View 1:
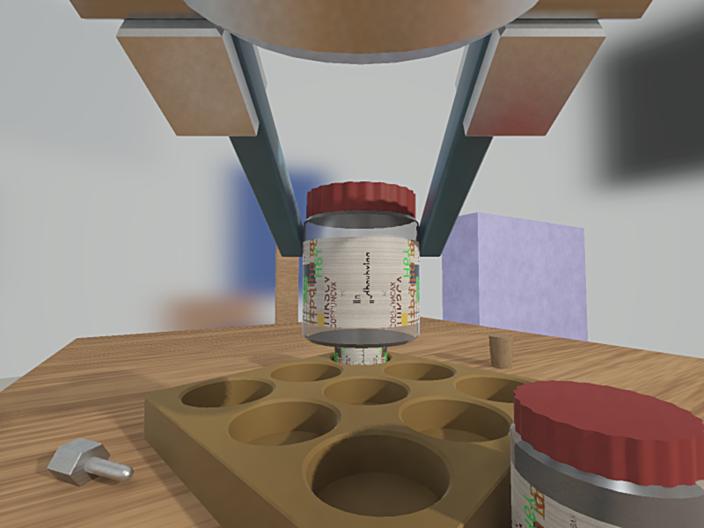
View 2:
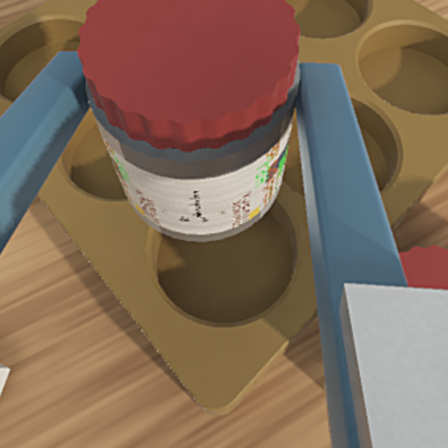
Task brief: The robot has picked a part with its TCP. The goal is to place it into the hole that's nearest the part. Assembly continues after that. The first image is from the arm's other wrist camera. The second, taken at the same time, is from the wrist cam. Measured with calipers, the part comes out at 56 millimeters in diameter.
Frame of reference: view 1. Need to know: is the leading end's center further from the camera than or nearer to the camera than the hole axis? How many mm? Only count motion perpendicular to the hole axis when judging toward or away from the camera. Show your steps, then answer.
View 1: leading end at (361, 337), hole at (377, 463)
View 2: leading end at (202, 165), hole at (224, 242)
Let g be the gap along the axis, d the offset away from view 1's camera, and s the offset to the right in view 1
s ≈ -7.5 mm
In view 1 it looks 52.1 mm out along the axis: 0.88 g + 0.48 d + 0.01 s = 52.1
In view 2 it looks 26.2 mm out along the axis: 0.33 g + 0.93 d - 0.12 s = 26.2
Solving: g = 55.1 mm, d = 7.6 mm
So: Further, 7.6 mm

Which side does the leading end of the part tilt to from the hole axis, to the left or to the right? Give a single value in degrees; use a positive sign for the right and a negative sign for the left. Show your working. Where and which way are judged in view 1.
Leading end at (361, 337)
50 mm back along its center line: (361, 234)
If it were straight, that would be at (361, 234)
The difference has a component of 0.0 px to the left
At about 2.04 px/mm, that's 0.0 / 2.04 = 0.0 mm
Its back end leans asin(0.0 / 50) = 0° that way
So: 0

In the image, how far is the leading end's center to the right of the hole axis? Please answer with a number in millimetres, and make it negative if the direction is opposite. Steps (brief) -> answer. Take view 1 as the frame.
Leading end at (361, 337), hole at (377, 463)
Gap along the axis ≈ 55.4 mm
Pushed straight in, it lands at (361, 454)
Its miss has a component of 16.2 px to the left
Scale that way ≈ 2.16 px/mm
Offset = 16.2 / 2.16 = 7.5 mm
So: -7.5
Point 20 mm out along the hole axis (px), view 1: (377, 418)
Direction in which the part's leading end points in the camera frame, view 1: [0.00, 1.00, -0.05]
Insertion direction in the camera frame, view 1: [0.00, 1.00, -0.05]
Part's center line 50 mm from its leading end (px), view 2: (193, 77)
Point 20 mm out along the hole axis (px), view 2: (223, 225)
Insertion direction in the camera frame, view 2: [0.01, 0.59, 0.81]
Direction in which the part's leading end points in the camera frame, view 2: [0.01, 0.59, 0.81]
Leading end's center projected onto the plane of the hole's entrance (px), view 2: (208, 224)
